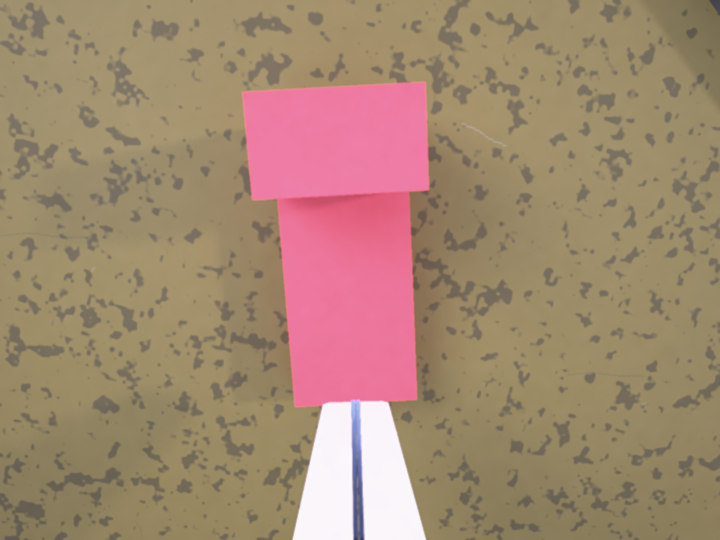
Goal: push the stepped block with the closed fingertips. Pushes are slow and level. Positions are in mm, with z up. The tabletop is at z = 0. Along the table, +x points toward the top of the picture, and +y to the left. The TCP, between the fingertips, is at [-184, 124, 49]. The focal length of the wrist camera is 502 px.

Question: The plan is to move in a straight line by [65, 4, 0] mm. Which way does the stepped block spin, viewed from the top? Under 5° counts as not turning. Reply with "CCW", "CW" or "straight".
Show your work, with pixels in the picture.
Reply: The push goes from [355, 411] to [337, 154].
In the picture, it goes mostly up.
The center of mass is at [345, 225]. Projected to the push's height, it's at [343, 236].
The push's line passes through the center of mass.
Pushing up, through the center of mass, slides it with almost no turn.
Answer: straight

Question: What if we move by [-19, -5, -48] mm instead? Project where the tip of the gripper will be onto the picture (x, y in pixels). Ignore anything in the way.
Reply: [367, 401]

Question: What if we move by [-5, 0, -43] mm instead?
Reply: [354, 368]

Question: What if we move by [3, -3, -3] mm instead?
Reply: [368, 394]
